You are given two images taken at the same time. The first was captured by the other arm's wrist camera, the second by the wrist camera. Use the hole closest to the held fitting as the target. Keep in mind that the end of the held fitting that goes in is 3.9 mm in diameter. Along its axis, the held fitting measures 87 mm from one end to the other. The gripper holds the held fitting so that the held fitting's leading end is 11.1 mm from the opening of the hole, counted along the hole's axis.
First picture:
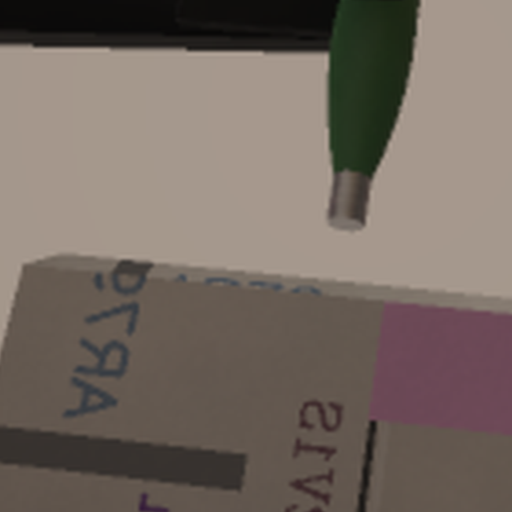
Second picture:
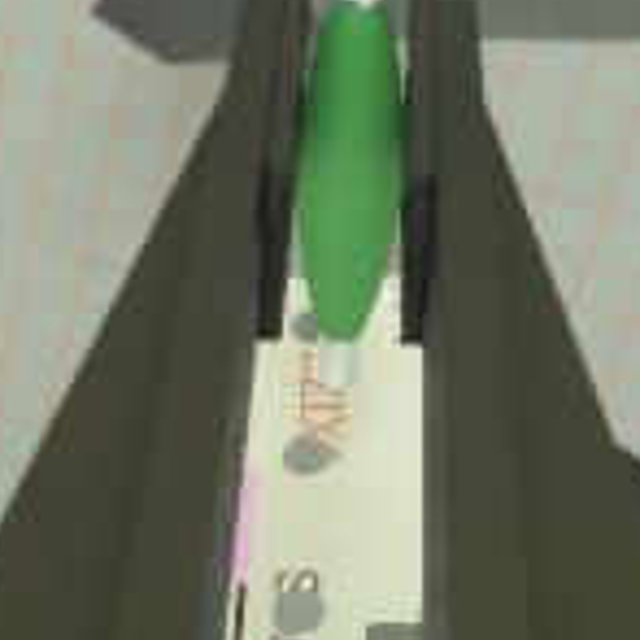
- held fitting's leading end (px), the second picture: (338, 373)
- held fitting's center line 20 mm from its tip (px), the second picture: (350, 173)
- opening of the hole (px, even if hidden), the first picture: (355, 344)
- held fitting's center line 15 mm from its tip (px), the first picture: (366, 88)
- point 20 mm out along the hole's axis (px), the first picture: (382, 161)
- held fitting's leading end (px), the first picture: (345, 224)

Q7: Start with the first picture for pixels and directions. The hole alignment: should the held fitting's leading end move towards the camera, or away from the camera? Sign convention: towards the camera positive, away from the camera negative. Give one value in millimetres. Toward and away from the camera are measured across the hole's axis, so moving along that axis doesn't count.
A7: -2.8

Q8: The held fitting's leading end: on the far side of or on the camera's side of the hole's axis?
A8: camera's side
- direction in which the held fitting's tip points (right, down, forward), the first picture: [-0.14, 0.90, -0.41]
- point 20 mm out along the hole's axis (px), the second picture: (299, 268)
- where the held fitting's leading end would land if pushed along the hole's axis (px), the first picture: (329, 329)

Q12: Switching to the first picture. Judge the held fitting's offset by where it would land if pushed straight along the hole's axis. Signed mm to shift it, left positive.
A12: -2.7 mm

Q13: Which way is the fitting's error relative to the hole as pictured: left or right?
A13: Left

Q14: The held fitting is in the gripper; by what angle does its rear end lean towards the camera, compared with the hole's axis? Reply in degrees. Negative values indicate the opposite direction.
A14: +4
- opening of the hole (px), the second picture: (306, 455)
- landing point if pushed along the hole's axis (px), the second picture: (341, 476)
